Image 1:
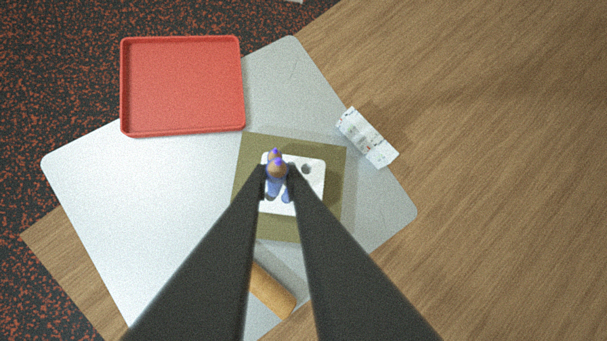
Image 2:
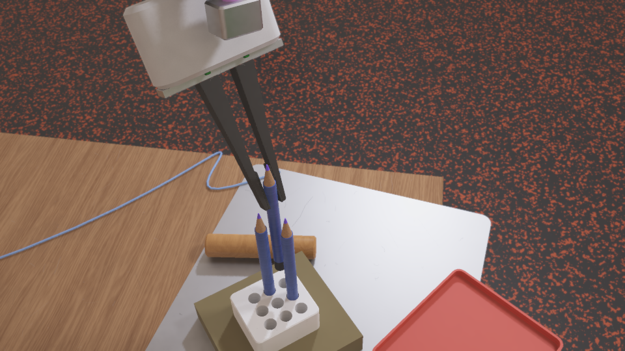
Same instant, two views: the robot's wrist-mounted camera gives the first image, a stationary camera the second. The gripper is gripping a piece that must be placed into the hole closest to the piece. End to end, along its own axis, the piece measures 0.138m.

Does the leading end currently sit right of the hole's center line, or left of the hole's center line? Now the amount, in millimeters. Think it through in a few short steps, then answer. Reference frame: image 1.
Leading end at (273, 192), hole at (270, 195)
Gap along the axis ≈ 29.7 mm
Pushed straight in, it lands at (273, 195)
Its miss has a component of 2.3 px right
Scale that way ≈ 0.97 px/mm
Offset = 2.3 / 0.97 = 2.4 mm
=> Right, 2.4 mm
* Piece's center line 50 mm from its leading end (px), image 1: (274, 185)
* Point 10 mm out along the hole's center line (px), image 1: (270, 194)
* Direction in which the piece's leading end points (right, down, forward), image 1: [-0.13, 0.18, 0.97]
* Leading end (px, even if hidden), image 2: (280, 266)
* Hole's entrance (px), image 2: (284, 283)
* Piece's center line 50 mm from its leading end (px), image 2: (276, 234)
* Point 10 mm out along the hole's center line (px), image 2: (283, 277)
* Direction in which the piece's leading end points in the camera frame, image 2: [0.04, 0.70, 0.71]
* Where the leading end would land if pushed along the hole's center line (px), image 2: (282, 284)

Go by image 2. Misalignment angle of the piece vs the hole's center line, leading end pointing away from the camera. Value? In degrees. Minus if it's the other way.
-1

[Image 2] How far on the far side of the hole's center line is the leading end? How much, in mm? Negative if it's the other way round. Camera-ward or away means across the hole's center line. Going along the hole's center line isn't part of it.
-1.2

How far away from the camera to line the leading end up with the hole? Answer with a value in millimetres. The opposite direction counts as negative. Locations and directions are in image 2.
1.2
